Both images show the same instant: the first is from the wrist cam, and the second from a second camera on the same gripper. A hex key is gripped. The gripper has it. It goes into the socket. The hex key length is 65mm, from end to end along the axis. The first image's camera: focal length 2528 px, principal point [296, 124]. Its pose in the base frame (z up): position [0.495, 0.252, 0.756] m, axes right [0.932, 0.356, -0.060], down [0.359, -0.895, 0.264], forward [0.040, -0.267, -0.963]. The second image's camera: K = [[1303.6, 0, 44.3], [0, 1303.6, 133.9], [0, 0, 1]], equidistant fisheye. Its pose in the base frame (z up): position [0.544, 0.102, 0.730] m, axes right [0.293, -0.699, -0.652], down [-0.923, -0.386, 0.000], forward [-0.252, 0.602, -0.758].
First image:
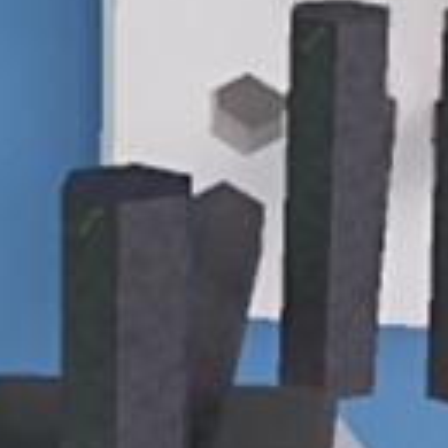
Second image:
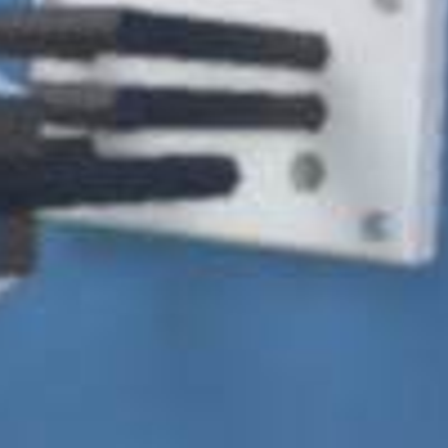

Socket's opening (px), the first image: [246, 114]
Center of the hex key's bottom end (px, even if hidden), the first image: [223, 223]
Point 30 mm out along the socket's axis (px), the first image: [214, 219]
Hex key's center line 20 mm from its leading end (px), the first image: [198, 311]
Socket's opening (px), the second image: [306, 172]
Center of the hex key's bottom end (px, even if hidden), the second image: [223, 175]
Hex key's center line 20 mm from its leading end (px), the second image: [139, 179]
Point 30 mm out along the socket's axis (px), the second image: [201, 178]
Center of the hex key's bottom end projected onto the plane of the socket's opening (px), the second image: [314, 171]
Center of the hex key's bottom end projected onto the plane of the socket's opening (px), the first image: [250, 130]
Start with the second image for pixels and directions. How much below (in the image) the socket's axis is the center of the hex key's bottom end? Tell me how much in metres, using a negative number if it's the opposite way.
-0.0002
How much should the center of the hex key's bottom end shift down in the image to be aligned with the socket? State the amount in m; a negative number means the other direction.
0.0002
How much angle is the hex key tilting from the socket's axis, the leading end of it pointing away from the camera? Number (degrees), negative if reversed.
0
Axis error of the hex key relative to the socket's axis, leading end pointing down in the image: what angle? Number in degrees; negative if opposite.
0
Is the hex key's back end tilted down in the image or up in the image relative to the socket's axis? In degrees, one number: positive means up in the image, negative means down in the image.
0
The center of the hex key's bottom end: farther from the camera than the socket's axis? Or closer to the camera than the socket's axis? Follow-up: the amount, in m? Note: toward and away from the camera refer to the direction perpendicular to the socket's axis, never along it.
0.0015 m closer
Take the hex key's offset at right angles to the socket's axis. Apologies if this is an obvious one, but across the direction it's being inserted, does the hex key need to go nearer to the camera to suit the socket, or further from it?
further
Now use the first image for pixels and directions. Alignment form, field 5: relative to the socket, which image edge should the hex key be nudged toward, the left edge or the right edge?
Left edge
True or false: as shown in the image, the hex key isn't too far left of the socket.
True
